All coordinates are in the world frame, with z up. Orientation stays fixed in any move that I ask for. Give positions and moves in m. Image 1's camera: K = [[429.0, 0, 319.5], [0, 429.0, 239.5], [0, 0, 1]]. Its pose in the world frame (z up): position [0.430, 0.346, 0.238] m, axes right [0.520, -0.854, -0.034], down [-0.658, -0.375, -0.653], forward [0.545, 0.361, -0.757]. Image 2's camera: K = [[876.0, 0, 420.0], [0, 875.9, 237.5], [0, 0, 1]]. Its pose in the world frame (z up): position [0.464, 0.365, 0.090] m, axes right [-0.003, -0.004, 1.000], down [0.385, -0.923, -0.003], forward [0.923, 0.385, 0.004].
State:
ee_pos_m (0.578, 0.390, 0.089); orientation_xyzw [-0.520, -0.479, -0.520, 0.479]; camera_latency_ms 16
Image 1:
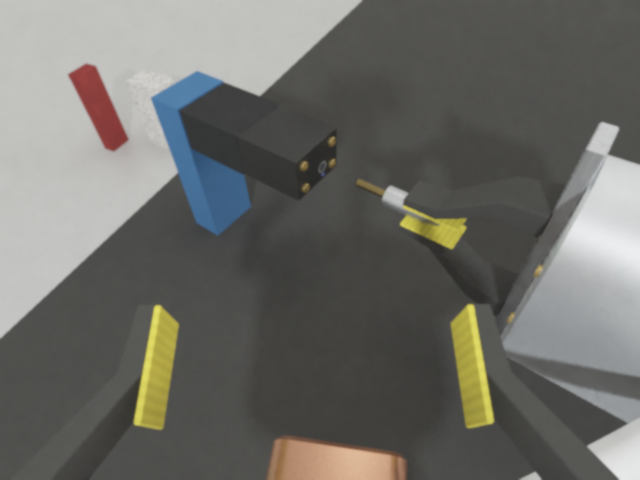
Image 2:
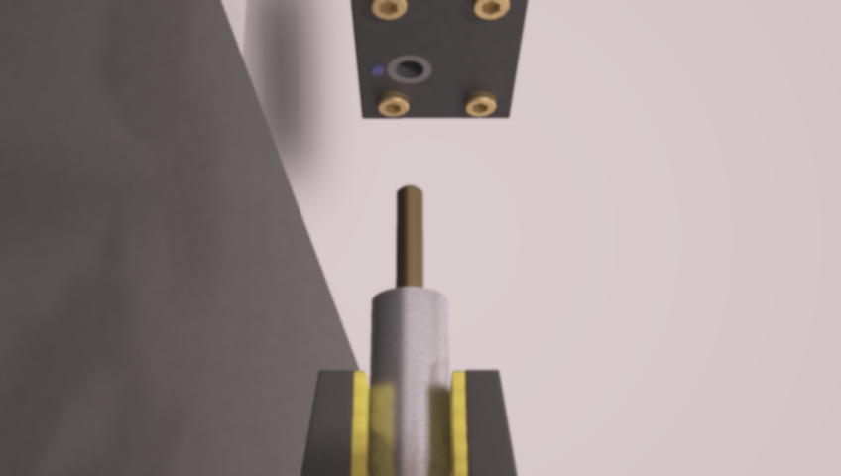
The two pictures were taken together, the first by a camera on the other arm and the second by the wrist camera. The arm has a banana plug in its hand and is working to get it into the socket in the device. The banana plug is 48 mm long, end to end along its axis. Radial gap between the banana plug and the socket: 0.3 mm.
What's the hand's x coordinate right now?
0.578
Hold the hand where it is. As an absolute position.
(0.578, 0.390, 0.089)
